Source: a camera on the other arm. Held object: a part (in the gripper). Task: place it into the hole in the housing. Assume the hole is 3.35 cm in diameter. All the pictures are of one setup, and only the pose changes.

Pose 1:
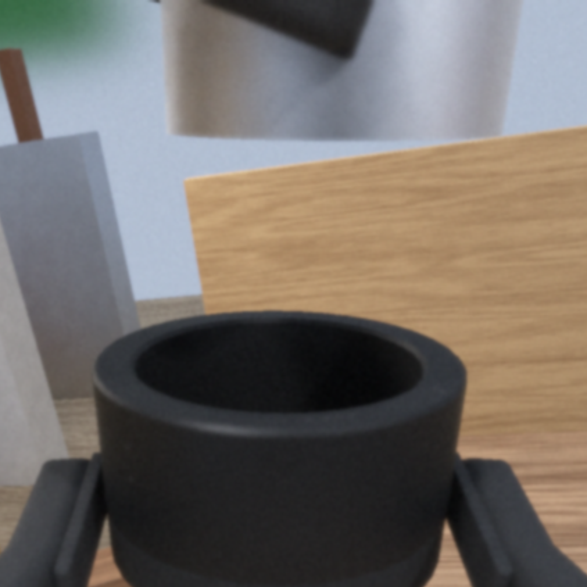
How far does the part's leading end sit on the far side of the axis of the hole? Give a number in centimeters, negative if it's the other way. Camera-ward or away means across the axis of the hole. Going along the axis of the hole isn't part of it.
0.04
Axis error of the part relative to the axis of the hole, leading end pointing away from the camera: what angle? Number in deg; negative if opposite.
0
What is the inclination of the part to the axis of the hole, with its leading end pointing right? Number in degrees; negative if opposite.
0
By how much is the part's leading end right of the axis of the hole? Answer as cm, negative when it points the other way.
0.48
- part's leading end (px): [330, 132]
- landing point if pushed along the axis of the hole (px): [319, 356]

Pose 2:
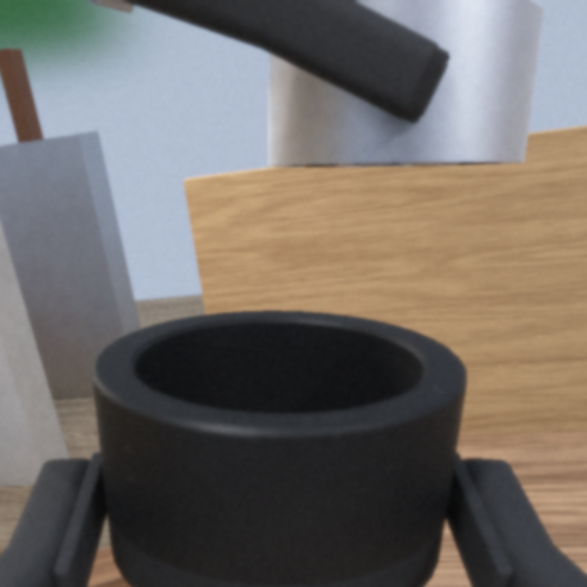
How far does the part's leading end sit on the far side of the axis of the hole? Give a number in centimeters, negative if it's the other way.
2.60
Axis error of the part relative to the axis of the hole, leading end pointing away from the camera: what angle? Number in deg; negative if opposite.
-5
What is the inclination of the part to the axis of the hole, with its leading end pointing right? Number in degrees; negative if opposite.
1
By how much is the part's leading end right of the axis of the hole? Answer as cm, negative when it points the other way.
1.27
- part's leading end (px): [392, 164]
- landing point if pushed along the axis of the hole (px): [379, 304]

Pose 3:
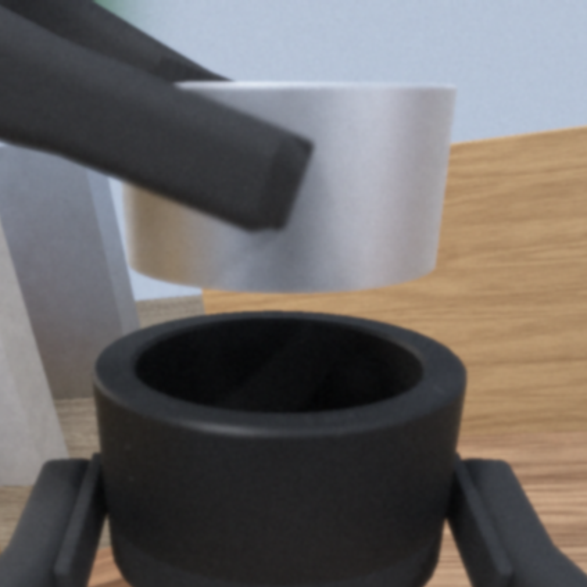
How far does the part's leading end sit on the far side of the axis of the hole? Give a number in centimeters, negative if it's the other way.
0.00
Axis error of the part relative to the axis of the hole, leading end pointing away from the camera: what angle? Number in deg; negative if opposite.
0
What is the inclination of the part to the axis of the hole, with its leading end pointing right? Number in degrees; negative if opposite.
0
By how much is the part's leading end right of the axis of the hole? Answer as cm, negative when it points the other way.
0.00
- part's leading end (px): [280, 257]
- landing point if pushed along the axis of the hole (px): [278, 357]

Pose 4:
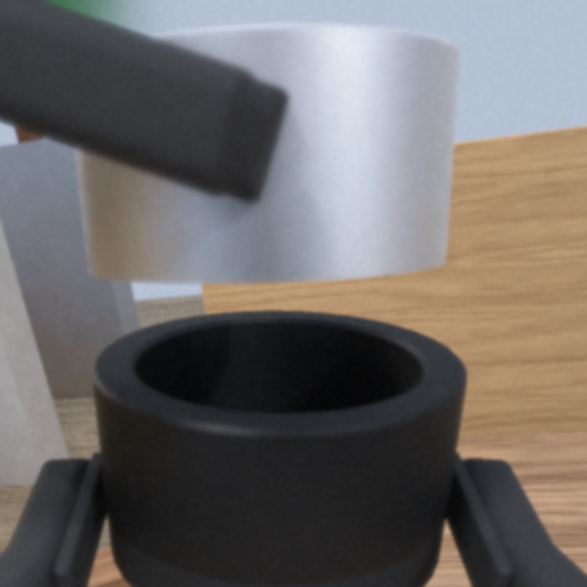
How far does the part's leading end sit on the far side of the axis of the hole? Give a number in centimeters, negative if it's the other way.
-1.09
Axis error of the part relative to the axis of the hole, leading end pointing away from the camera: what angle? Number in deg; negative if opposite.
-7
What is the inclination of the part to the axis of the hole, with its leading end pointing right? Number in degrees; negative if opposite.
2
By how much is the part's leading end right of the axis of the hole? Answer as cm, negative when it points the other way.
-0.15
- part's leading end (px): [265, 264]
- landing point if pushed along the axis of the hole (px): [263, 390]

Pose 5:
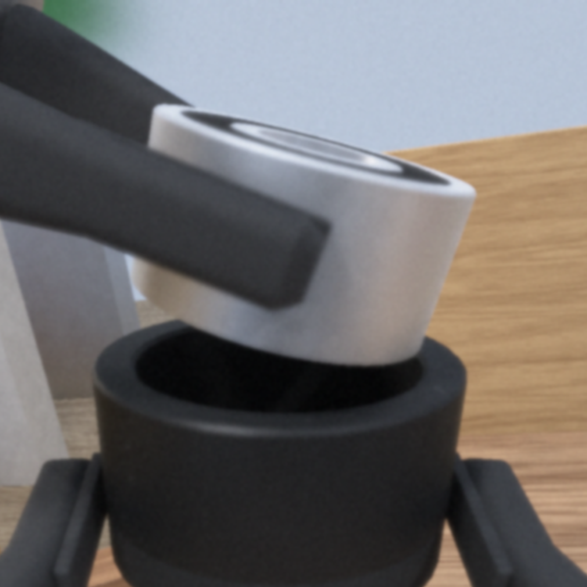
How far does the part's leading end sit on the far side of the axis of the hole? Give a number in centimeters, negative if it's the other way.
-0.01
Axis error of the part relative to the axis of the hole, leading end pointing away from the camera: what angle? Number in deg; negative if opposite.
2
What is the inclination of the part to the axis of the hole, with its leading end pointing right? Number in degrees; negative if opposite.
-13
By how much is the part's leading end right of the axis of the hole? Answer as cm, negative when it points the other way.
-0.01
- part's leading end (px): [278, 302]
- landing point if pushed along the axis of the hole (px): [276, 357]

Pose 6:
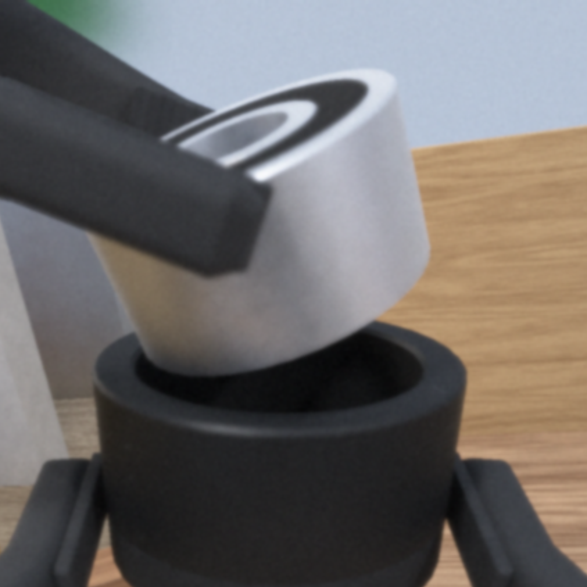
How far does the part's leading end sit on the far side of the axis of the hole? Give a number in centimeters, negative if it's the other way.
0.00
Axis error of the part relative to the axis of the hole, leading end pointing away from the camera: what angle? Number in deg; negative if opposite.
11
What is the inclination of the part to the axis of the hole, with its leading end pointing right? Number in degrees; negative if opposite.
19
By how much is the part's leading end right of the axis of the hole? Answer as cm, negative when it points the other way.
0.00
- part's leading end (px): [279, 289]
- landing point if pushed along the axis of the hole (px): [278, 357]
